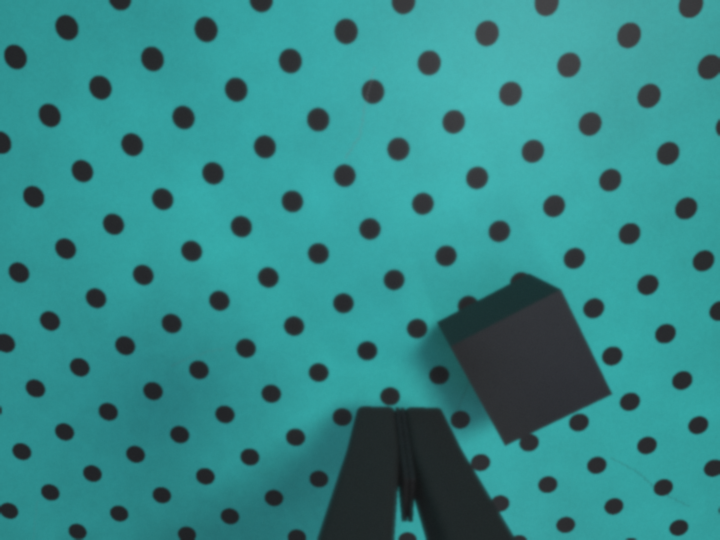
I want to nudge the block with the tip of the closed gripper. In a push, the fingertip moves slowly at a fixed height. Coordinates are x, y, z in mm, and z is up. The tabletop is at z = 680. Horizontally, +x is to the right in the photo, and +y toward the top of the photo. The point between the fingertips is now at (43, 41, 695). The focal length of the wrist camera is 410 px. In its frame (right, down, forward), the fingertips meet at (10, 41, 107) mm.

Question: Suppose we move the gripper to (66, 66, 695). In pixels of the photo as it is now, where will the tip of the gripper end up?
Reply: (492, 335)

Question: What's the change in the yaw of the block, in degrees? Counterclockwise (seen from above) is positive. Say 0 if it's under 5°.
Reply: -36

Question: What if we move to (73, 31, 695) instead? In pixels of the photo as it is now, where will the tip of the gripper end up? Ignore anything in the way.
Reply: (508, 461)
